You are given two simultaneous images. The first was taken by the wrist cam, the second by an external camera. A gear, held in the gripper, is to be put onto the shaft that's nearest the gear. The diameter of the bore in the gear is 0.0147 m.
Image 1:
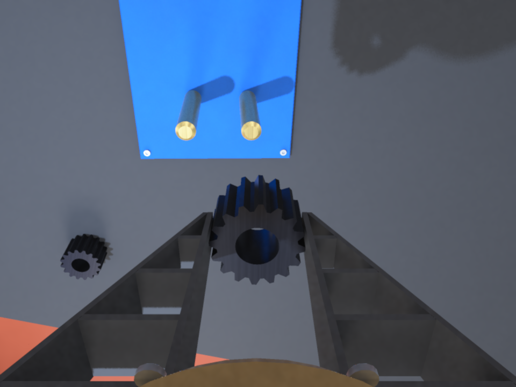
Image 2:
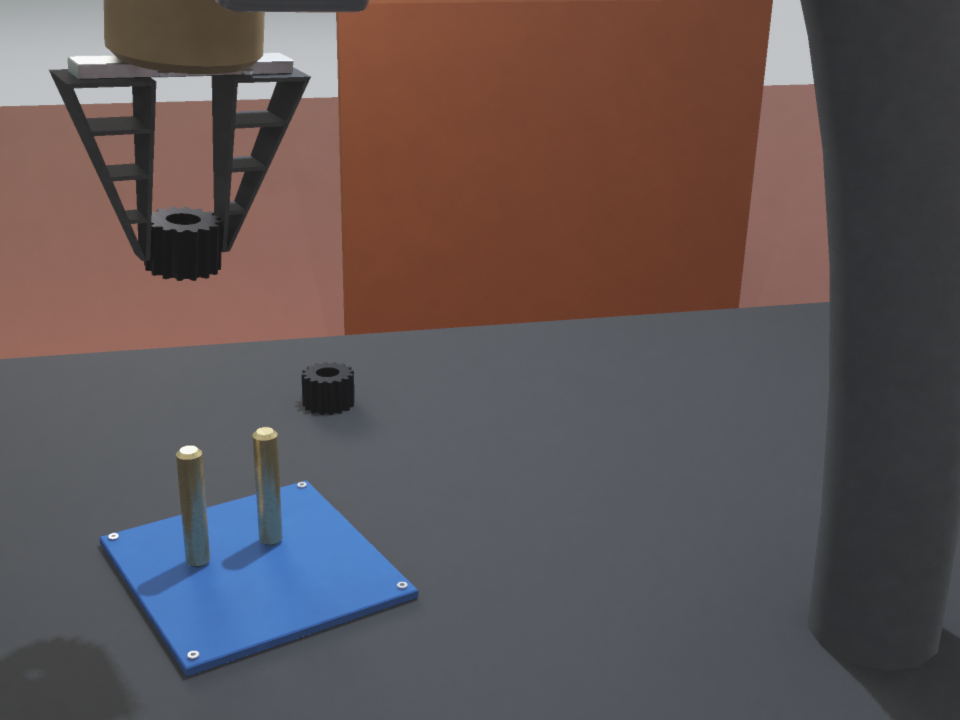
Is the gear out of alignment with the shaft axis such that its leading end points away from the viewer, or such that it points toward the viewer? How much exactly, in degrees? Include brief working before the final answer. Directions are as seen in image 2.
Leading end at [182, 267]
20 mm back along its center line: [183, 222]
If it were straight, that would be at [179, 222]
The difference has a component of 0.6 px toward the viewer
At about 0.7 px/mm, that's 0.6 / 0.7 = 0.9 mm
Its back end leans asin(0.9 / 20) = 3° that way, so its leading end points away from the viewer
Answer: 3° away
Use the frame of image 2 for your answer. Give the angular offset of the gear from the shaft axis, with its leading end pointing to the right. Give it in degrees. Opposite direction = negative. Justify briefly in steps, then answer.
Leading end at [182, 267]
20 mm back along its center line: [183, 222]
If it were straight, that would be at [179, 222]
The difference has a component of 4.0 px to the right
At about 2.44 px/mm, that's 4.0 / 2.44 = 1.6 mm
Its back end leans asin(1.6 / 20) = 5° that way, so its leading end points to the left
Answer: -5
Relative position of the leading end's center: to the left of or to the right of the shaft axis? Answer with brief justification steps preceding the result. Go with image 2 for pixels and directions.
Leading end at [182, 267], shaft at [188, 449]
Gap along the axis ≈ 90.2 mm
Pushed straight on, it lands at [197, 453]
Its miss has a component of 8.9 px to the right
Scale that way ≈ 2.24 px/mm
Offset = 8.9 / 2.24 = 4.0 mm
Answer: Right
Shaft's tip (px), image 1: [251, 132]
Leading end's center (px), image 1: [257, 213]
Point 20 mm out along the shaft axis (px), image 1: [253, 147]
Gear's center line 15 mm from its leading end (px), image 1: [257, 235]
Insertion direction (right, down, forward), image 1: [-0.06, -0.52, 0.85]
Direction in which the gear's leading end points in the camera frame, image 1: [0.00, -0.46, 0.89]
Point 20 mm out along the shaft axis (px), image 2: [185, 410]
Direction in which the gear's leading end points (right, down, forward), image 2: [-0.11, 0.90, 0.42]
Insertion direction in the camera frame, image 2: [-0.02, 0.92, 0.40]
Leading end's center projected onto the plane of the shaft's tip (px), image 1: [247, 123]
